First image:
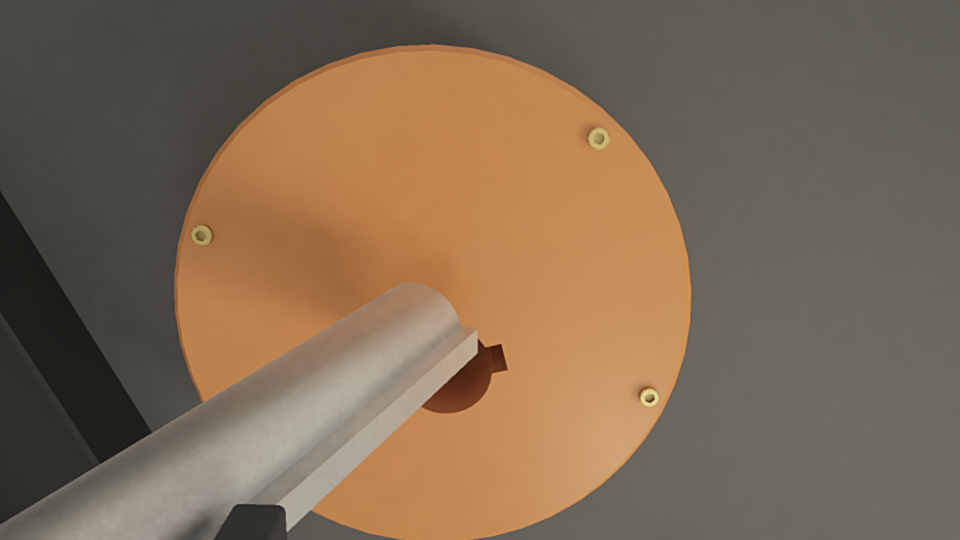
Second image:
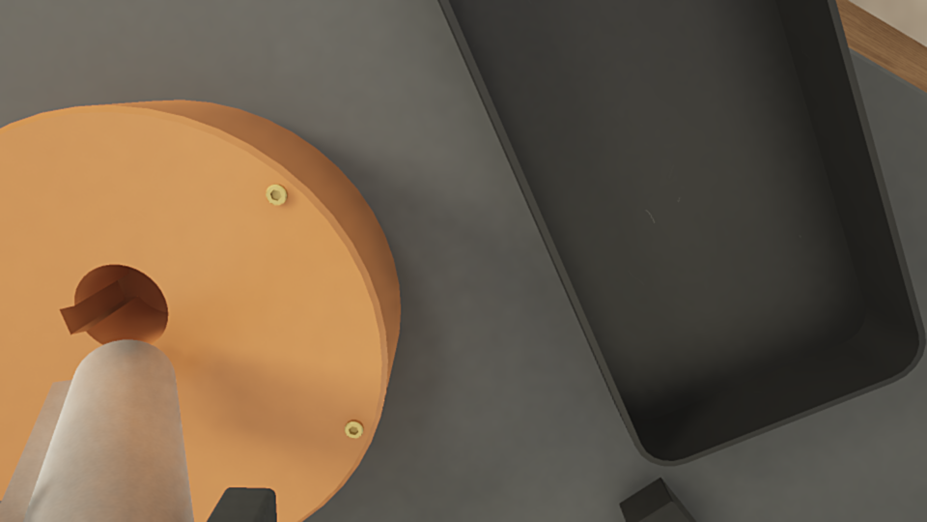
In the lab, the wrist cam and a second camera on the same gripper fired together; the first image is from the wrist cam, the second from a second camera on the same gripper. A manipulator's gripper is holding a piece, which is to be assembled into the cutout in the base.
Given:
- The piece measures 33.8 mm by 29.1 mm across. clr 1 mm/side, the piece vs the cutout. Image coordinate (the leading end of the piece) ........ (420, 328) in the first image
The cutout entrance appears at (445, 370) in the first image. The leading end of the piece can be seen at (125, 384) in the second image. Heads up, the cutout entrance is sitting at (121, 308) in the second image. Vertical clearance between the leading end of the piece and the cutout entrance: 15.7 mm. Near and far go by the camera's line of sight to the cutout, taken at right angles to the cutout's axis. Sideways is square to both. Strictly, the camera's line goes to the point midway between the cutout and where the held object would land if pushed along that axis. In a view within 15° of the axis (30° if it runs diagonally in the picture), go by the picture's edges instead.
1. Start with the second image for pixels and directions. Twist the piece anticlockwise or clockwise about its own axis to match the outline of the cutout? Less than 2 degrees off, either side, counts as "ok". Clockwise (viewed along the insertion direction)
Anticlockwise

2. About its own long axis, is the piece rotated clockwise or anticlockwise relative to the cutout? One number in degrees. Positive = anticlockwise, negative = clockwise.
-15.3

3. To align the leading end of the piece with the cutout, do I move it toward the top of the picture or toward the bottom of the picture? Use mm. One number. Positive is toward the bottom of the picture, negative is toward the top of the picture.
-19.6

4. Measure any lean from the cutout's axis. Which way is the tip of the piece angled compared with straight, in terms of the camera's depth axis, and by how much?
Away from the camera, 25.2°

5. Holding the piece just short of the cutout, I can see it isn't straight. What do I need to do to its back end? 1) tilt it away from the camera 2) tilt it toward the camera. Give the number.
1
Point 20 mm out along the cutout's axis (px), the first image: (441, 395)
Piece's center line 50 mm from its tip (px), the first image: (308, 411)
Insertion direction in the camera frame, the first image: [0.00, -0.23, 0.97]
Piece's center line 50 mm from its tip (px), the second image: (119, 447)
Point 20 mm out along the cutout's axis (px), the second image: (87, 332)
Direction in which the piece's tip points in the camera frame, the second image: [-0.45, -0.14, 0.88]
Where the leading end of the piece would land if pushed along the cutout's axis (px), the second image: (149, 362)
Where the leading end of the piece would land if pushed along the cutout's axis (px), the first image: (424, 313)
